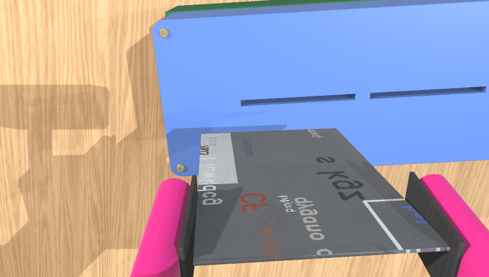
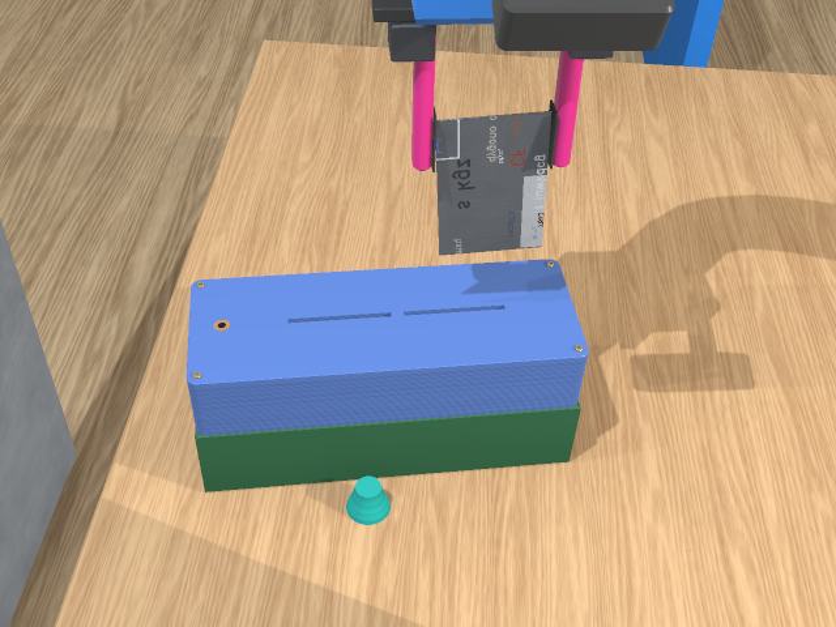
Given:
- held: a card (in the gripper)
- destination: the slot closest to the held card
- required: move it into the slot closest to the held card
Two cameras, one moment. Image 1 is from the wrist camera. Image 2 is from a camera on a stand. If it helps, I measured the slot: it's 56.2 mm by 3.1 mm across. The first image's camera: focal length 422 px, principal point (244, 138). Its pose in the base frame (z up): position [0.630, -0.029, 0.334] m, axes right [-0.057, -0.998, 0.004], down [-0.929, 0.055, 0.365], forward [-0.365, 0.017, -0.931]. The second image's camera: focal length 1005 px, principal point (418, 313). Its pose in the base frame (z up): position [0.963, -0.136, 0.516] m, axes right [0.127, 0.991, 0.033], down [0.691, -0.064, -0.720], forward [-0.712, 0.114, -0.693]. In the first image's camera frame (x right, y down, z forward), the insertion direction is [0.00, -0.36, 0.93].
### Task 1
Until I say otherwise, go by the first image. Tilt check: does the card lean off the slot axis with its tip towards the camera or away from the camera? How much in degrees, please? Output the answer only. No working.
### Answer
away, 2 deg
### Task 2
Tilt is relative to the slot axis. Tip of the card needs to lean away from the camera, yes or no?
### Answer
No
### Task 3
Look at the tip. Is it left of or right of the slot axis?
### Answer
left
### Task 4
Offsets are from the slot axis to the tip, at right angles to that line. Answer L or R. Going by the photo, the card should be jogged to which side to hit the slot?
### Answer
R
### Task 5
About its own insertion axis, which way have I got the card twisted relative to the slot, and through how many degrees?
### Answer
Clockwise, through 2 degrees.
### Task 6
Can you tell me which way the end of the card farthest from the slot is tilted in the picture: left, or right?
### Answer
Right
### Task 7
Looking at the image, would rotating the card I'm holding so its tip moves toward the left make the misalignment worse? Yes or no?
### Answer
Yes
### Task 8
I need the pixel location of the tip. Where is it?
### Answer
(269, 131)
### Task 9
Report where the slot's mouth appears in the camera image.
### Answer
(298, 100)
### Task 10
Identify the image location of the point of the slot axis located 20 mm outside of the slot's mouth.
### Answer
(303, 112)
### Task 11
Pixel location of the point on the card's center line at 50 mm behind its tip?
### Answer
(292, 183)
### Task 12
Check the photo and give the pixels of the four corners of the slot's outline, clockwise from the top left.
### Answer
(240, 100), (355, 93), (355, 99), (240, 106)
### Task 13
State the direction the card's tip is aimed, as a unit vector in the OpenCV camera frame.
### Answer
[-0.08, -0.31, 0.95]
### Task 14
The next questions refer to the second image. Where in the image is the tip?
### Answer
(490, 251)
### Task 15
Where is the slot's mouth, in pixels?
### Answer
(454, 310)
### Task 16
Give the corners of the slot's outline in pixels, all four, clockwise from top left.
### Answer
(403, 311), (504, 305), (505, 308), (404, 315)
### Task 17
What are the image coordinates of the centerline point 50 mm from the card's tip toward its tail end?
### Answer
(492, 176)
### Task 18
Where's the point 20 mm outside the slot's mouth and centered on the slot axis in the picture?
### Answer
(456, 283)
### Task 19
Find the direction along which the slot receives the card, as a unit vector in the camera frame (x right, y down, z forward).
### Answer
[-0.03, 0.72, 0.69]
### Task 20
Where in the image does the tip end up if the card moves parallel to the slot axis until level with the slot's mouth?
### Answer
(484, 308)
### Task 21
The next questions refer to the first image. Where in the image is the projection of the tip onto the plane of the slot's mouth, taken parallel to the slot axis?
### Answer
(264, 102)
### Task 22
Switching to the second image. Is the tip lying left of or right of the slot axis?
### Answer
right
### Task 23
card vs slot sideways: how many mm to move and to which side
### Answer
16 mm, left
